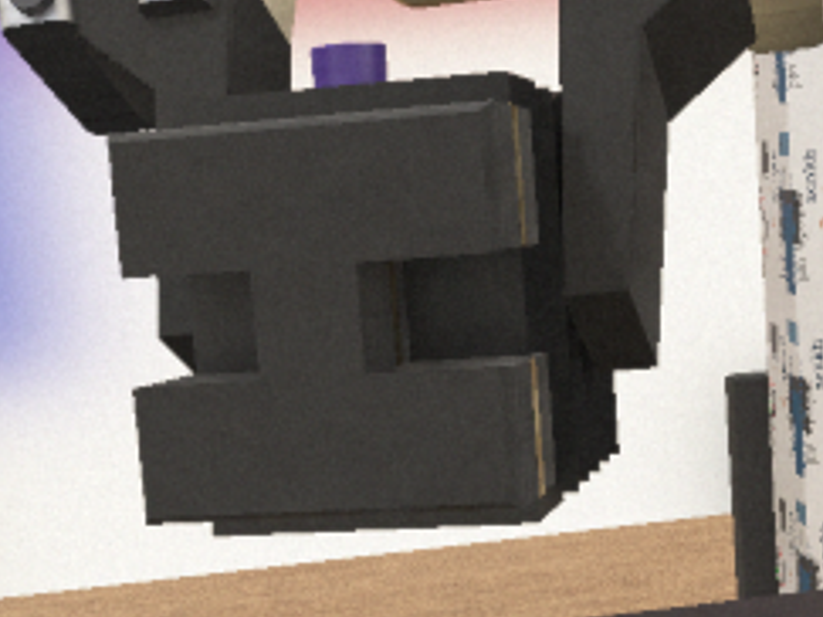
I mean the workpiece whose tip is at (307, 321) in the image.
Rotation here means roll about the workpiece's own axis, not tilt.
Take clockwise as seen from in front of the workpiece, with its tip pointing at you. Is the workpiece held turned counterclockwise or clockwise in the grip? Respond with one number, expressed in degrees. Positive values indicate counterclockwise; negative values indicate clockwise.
-2

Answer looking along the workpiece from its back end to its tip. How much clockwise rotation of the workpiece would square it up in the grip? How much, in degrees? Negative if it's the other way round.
+2
